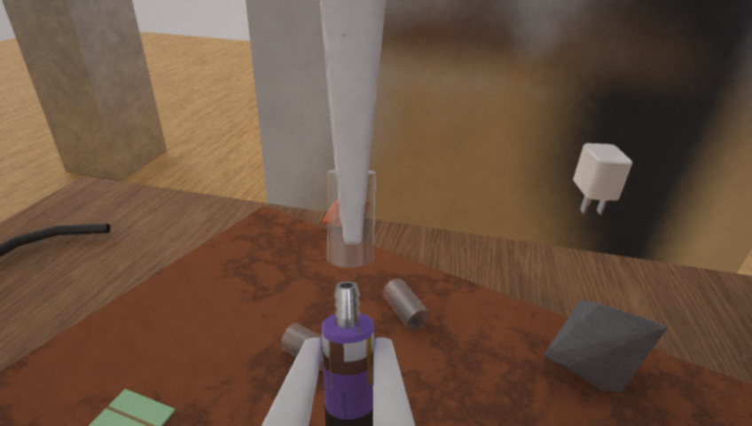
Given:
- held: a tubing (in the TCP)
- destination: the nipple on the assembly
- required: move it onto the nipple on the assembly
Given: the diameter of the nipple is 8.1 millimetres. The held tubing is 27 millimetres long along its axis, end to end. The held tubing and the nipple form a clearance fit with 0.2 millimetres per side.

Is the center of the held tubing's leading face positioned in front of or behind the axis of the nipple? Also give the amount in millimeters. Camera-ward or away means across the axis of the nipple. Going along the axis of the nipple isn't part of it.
behind, 0.7 mm
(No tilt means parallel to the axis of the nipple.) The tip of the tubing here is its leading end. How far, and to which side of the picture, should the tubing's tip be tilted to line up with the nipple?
2° to the right
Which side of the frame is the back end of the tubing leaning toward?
Right
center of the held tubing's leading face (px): x=350, y=260
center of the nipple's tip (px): x=346, y=285
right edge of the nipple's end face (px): x=356, y=284
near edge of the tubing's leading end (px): x=350, y=267
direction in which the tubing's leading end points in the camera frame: [-0.02, 0.98, 0.19]
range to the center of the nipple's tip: 13.5 cm
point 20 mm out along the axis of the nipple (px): x=344, y=221
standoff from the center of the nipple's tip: 7.5 mm
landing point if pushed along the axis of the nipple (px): x=351, y=284
